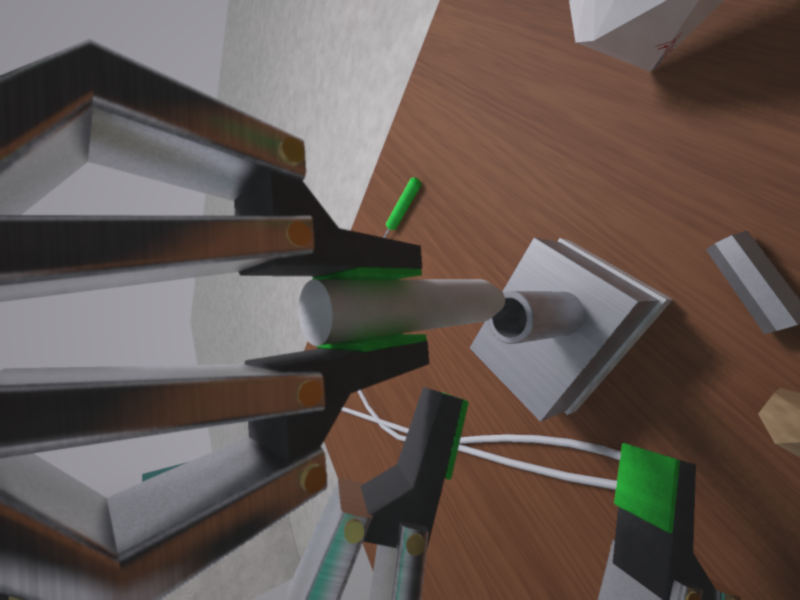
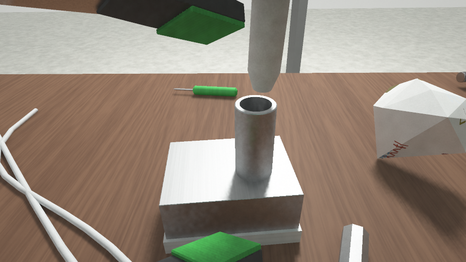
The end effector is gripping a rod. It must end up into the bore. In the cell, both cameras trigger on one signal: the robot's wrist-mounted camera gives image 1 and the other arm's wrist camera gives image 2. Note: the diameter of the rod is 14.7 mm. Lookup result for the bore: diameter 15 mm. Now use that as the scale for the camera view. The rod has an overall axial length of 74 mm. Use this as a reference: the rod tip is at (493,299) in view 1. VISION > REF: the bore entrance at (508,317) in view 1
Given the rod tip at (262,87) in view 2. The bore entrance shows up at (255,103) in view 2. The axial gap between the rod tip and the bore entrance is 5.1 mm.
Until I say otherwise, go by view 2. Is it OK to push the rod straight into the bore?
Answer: Not yet. Swing the rod's tail end 3° left and 5° farther from the camera, pivoting on its leading end. Shift the rod 2.7 mm left and 6.7 mm closer to the camera. Then guide it straight in.
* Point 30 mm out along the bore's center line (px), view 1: (452,321)
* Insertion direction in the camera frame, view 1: [0.79, -0.01, 0.62]
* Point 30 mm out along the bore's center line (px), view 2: (257,37)
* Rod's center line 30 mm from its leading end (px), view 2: (268,22)
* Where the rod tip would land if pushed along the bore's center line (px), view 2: (261,97)
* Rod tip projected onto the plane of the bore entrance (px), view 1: (502,299)
